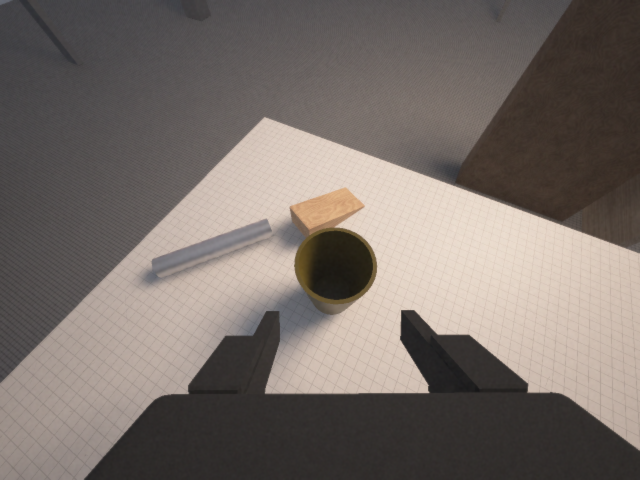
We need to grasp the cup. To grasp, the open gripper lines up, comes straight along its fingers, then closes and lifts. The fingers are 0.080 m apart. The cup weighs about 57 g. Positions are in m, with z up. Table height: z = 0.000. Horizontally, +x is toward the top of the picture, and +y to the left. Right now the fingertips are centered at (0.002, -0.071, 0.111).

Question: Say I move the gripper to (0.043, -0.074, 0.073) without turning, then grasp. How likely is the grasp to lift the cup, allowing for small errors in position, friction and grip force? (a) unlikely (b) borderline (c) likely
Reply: c

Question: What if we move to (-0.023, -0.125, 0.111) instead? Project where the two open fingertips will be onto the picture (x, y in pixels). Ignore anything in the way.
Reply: (364, 368) and (494, 368)

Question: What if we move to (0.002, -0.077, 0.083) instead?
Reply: (293, 331) and (398, 330)

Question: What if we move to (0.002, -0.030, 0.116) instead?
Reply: (216, 323) and (340, 322)

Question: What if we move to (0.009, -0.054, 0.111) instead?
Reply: (256, 315) and (374, 314)

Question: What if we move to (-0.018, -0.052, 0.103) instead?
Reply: (250, 359) and (372, 358)

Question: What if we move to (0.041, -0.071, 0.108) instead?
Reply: (284, 271) and (390, 271)

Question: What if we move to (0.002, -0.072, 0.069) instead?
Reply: (288, 333) and (386, 333)
